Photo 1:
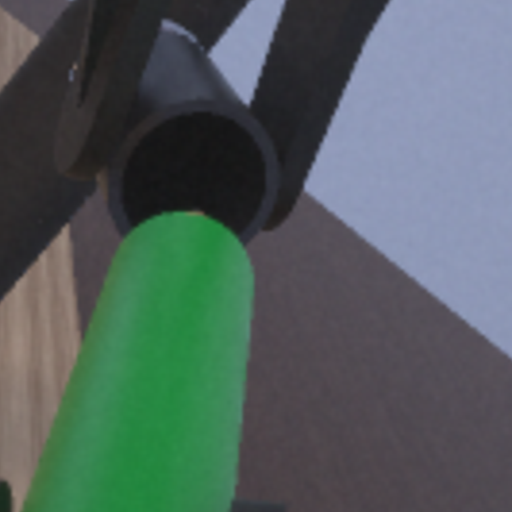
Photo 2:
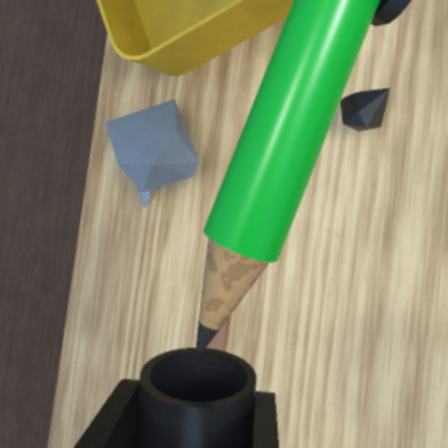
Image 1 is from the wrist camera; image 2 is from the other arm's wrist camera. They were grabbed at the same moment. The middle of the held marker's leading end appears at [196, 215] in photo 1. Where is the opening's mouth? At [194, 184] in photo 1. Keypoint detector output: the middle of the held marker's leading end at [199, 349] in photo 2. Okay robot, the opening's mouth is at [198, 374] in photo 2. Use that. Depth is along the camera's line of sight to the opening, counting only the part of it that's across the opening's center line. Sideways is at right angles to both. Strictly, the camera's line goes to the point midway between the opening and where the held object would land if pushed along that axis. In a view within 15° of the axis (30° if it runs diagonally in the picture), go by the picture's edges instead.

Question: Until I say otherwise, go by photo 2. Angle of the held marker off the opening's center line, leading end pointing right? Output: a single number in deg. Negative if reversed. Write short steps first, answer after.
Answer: Leading end at [199, 349]
50 mm back along its center line: [301, 89]
If it were straight, that would be at [219, 70]
The difference has a component of 83.0 px right
At about 5.62 px/mm, that's 83.0 / 5.62 = 14.8 mm
Its back end leans asin(14.8 / 50) = 17° that way, so its leading end points left
Answer: -17
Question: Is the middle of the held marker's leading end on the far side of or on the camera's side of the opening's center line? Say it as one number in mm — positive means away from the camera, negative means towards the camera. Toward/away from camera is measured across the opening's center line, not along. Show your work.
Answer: Photo 2: leading end at [199, 349], opening at [198, 374]
Photo 1: leading end at [196, 215], opening at [194, 184]
Let g be the gap along the axis, d the offset away from photo 2's camera, and s the offset to the right in photo 2
s ≈ -0.2 mm
In photo 2 it looks 3.9 mm out along the axis: 0.89 g + 0.46 d = 3.9
In photo 1 it looks -1.5 mm across the axis (right is positive): -0.68 d - 0.74 s = -1.5
Solving: g = 3.1 mm, d = 2.4 mm
Answer: +2.4
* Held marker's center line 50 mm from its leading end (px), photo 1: [148, 429]
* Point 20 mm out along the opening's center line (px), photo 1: [236, 258]
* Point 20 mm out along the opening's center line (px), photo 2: [207, 260]
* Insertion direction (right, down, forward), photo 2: [-0.07, 1.00, 0.02]
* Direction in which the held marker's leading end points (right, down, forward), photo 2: [-0.36, 0.93, 0.00]
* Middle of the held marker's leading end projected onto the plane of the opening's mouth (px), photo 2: [198, 367]
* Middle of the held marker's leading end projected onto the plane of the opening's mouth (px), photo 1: [191, 205]
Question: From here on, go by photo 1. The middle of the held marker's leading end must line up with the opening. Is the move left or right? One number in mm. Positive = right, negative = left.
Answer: +1.5
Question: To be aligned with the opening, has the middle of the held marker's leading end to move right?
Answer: Yes
